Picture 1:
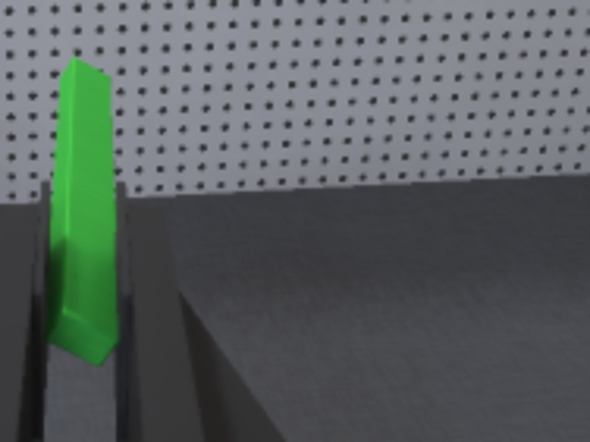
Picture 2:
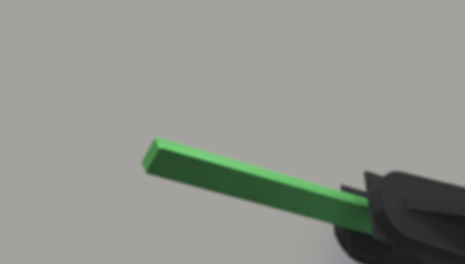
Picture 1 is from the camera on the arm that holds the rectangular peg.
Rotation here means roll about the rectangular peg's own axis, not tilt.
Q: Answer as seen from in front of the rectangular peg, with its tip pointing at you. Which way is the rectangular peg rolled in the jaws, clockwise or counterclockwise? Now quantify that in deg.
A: Counterclockwise, 30°
